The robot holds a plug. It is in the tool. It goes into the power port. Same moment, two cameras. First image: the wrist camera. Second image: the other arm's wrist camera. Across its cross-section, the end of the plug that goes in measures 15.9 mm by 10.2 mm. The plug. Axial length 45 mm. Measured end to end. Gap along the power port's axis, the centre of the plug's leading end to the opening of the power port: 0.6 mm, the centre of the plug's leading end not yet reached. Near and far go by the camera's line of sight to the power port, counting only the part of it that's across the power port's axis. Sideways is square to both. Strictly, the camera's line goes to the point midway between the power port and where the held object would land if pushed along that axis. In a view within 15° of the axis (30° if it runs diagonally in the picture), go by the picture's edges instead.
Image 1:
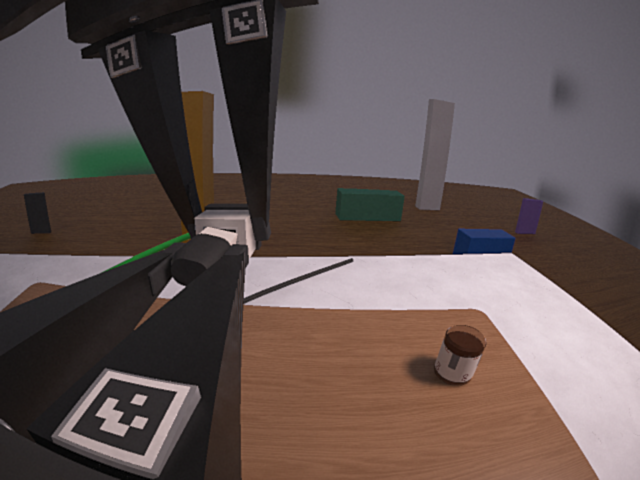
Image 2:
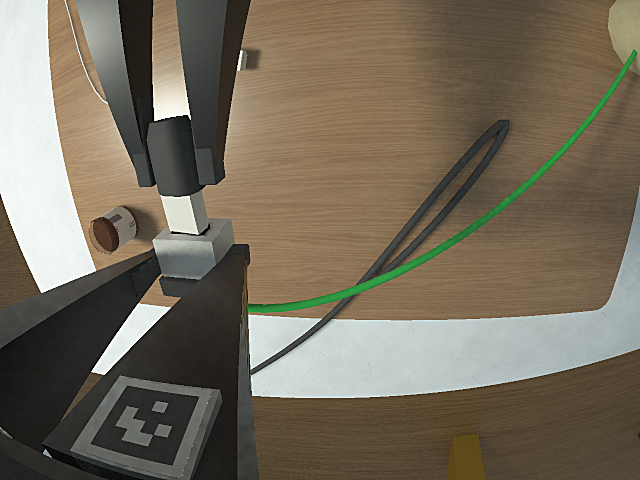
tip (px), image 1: [221, 239]
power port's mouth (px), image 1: [221, 239]
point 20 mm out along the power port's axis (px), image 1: [207, 253]
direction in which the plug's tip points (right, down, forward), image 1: [-0.01, -0.29, 0.96]
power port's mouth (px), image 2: [192, 228]
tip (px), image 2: [191, 227]
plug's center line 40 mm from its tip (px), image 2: [170, 131]
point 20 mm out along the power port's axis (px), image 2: [183, 182]
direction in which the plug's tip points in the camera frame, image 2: [0.06, 0.87, 0.49]
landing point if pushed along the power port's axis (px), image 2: [191, 228]
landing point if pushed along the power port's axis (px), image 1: [221, 239]
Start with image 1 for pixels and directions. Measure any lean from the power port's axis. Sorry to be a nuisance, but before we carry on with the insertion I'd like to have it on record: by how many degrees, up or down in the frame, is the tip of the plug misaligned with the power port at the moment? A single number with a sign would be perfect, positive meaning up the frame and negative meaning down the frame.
-2°
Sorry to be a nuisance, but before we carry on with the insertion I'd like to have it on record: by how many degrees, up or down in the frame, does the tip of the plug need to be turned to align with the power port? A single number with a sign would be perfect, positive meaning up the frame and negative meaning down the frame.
+2°
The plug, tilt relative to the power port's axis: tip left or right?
left
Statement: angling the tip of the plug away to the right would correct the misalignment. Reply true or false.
true
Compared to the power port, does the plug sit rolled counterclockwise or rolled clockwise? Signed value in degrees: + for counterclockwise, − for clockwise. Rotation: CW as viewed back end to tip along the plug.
-13
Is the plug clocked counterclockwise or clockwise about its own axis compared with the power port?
clockwise
